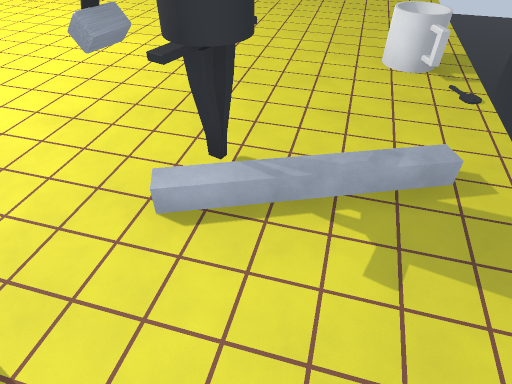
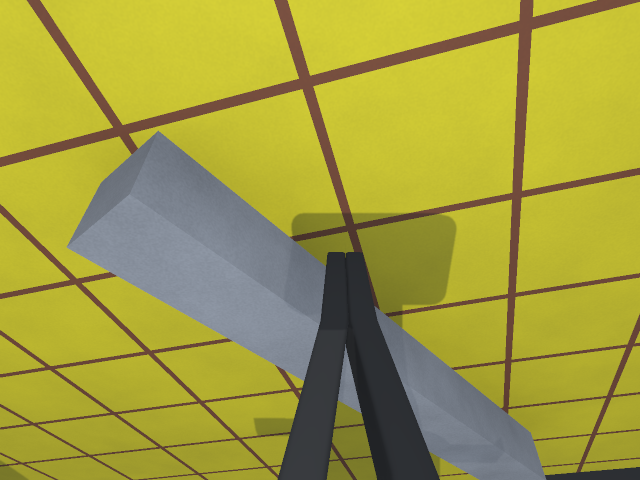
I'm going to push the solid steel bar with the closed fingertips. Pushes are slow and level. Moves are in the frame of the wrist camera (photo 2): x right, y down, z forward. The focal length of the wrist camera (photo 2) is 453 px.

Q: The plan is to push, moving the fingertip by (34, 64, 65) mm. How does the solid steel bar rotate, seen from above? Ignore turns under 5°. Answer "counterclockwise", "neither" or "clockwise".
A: neither

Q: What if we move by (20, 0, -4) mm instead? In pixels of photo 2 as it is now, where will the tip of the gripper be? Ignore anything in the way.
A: (416, 270)
